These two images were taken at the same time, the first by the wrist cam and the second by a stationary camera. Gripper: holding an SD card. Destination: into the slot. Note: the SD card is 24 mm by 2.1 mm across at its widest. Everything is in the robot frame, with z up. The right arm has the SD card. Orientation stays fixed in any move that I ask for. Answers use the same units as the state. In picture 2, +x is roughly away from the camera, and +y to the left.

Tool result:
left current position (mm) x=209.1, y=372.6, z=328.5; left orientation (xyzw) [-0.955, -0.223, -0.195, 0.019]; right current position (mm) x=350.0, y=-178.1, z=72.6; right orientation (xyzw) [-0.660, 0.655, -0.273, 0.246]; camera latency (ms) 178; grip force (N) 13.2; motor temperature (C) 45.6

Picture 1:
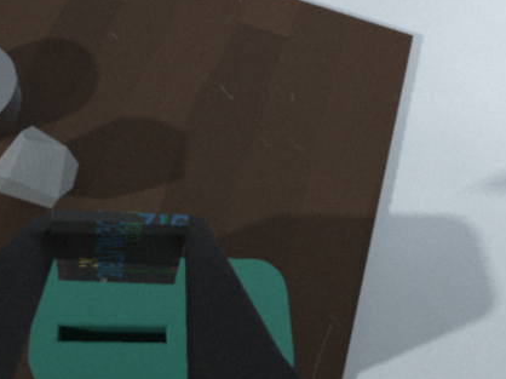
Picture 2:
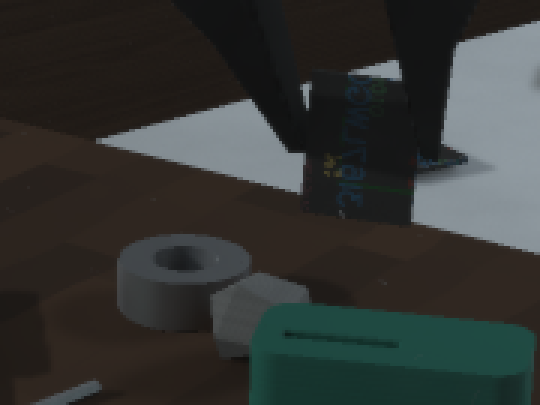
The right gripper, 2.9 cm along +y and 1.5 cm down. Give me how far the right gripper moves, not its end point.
x=0.0, y=29.0, z=-15.0
